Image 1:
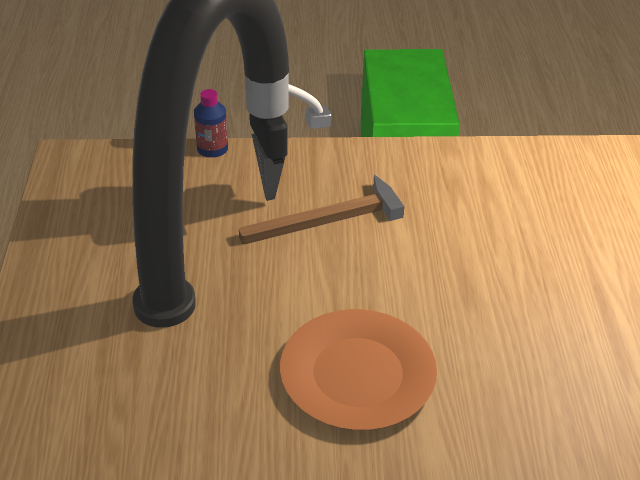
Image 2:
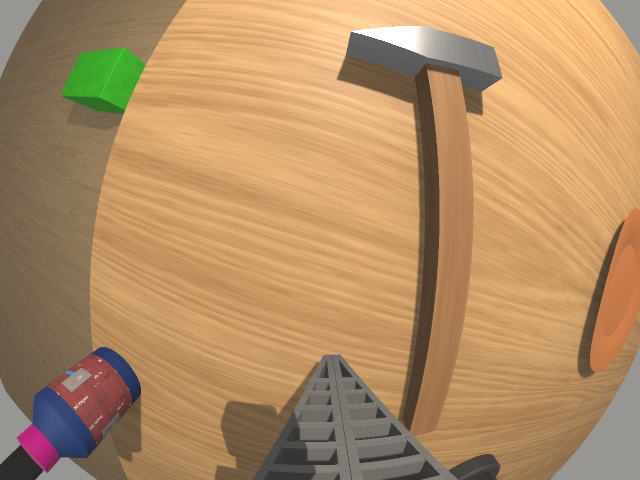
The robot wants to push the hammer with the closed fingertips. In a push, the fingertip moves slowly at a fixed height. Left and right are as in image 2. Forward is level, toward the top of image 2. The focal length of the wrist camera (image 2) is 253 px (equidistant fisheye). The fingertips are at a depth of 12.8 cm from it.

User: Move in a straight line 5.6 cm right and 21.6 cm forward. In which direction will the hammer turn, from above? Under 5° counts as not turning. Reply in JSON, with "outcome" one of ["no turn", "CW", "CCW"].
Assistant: {"outcome": "CW"}

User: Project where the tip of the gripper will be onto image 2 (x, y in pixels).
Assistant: (417, 10)

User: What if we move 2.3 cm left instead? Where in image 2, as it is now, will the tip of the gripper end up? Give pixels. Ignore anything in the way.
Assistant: (289, 364)
